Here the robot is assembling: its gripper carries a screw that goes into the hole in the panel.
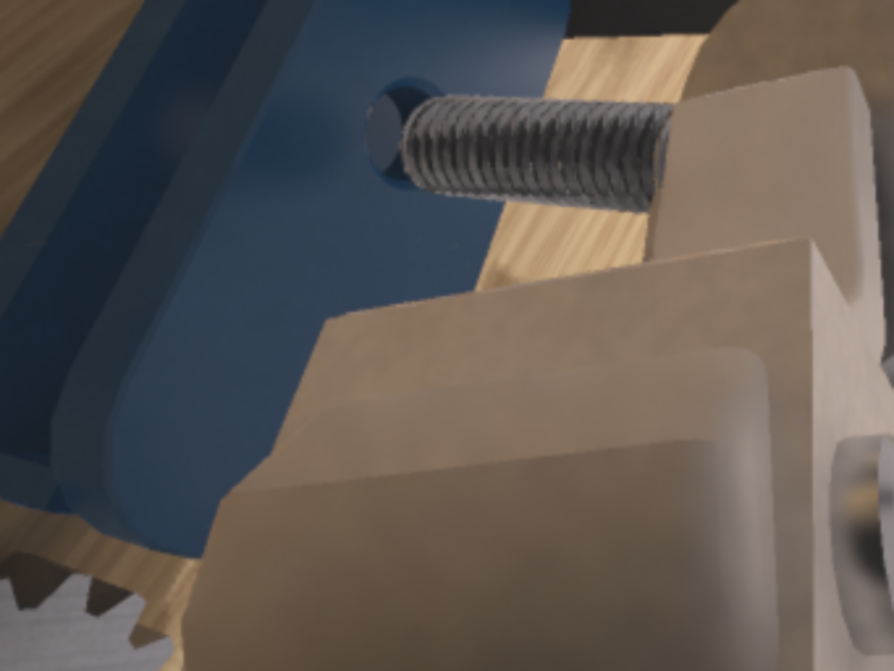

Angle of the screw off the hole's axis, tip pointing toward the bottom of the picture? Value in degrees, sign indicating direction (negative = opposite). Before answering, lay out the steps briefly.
Tip at (439, 144)
30 mm back along its center line: (695, 160)
If it were straight, that would be at (702, 152)
The difference has a component of 8.2 px toward the bottom of the picture
At about 11.72 px/mm, that's 8.2 / 11.72 = 0.7 mm
Its back end leans asin(0.7 / 30) = 1° that way, so its tip points toward the top of the picture
So: -1

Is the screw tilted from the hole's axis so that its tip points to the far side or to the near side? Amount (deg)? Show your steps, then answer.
If it were straight, the screw would be seen about 44° from end-on
It's seen about 42° from end-on
Its back end leans 44 - 42 = 2° to the near side, so its tip points to the far side
So: 2 degrees to the far side

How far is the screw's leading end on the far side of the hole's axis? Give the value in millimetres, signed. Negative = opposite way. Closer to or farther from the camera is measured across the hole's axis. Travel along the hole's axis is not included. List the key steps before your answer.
Tip at (439, 144), hole at (413, 133)
Gap along the axis ≈ 9.2 mm
Pushed straight in, it lands at (372, 142)
Its miss has a component of 40.6 px to the near side
Scale that way ≈ 7.79 px/mm
Offset = 40.6 / 7.79 = 5.2 mm
So: -5.2

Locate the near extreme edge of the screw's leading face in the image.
(398, 143)

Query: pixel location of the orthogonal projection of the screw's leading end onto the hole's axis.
(478, 135)
